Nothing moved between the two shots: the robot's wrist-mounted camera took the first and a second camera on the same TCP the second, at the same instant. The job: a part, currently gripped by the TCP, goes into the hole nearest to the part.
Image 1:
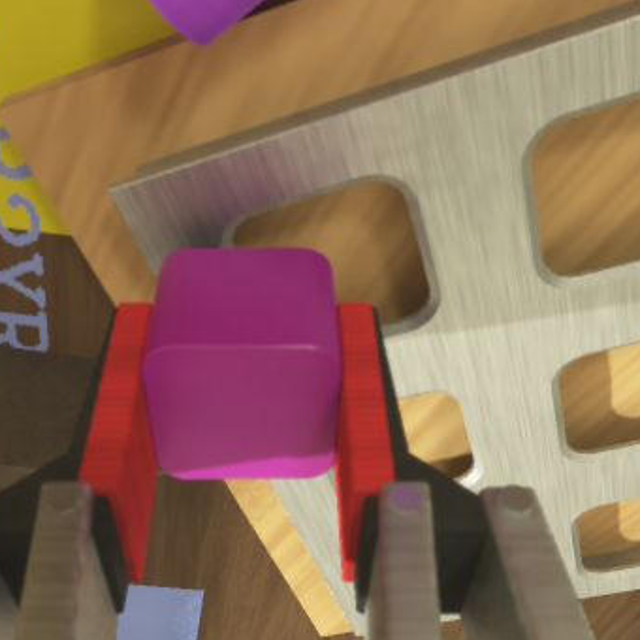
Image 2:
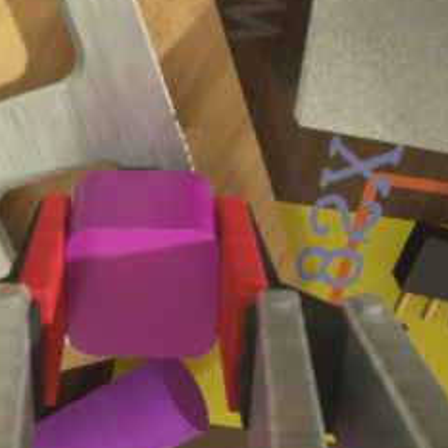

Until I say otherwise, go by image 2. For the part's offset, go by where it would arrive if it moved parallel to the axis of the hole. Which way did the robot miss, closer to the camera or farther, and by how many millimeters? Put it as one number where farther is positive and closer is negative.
-7.2 mm
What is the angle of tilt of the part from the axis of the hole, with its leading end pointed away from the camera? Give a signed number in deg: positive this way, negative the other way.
0
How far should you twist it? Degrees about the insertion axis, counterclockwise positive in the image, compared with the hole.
+19
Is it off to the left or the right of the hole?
right
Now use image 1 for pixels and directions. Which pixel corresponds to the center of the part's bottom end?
(248, 317)
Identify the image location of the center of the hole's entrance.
(334, 275)
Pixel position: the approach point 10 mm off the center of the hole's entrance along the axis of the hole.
(337, 306)
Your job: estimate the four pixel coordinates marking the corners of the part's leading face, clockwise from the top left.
(156, 247), (334, 246), (327, 377), (173, 377)
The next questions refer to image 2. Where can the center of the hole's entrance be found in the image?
(75, 236)
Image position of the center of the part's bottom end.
(142, 230)
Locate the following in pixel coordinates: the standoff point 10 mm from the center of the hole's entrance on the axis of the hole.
(72, 257)
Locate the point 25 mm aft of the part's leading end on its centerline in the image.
(142, 288)
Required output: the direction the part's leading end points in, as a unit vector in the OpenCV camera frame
[0.08, -0.44, 0.90]
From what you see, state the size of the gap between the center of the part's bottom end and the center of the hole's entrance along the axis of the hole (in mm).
6.0 mm
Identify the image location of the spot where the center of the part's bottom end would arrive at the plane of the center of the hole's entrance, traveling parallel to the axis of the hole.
(142, 218)
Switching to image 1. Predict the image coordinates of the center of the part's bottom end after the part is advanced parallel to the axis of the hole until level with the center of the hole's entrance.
(249, 298)
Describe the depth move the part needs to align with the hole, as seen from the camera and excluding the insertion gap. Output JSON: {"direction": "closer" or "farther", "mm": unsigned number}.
{"direction": "closer", "mm": 5.2}
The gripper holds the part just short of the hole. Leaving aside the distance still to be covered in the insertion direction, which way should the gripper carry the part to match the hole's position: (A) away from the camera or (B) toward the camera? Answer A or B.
B
